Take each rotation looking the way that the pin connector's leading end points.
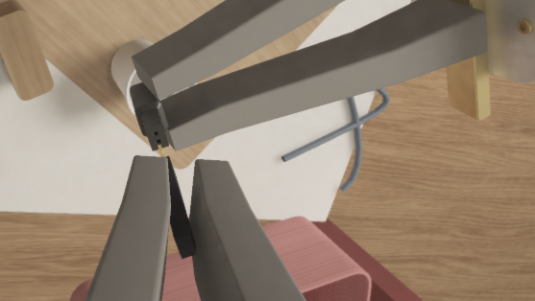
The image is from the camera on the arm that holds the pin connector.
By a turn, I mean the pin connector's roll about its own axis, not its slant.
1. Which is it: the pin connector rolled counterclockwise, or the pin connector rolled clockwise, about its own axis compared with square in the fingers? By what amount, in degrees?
counterclockwise, 21°
